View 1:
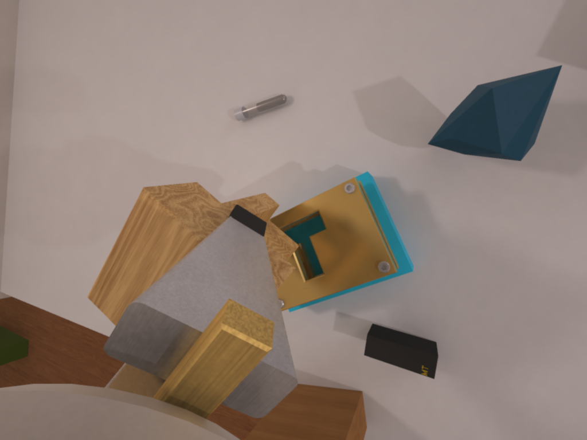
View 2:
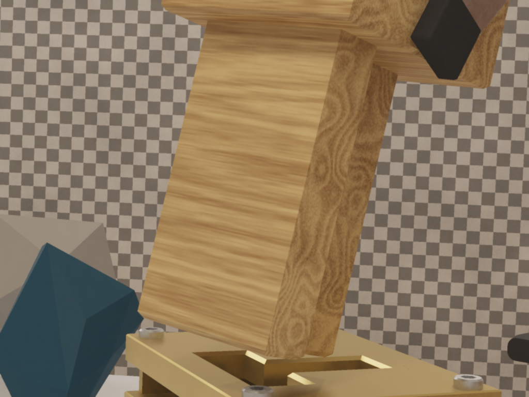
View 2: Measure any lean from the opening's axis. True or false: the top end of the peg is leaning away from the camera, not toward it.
True
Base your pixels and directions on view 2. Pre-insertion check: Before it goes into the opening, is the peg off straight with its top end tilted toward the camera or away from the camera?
Its top end is tilted 6° away from the camera.
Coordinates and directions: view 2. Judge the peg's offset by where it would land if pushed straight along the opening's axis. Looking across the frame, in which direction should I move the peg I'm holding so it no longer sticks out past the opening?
To the right.
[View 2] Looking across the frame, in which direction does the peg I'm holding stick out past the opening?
To the left.
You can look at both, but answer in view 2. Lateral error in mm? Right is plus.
-10.7 mm
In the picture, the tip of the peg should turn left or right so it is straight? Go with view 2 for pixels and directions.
right
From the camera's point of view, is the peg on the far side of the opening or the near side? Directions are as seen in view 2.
The near side
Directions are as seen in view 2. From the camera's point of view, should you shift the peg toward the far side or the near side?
The far side
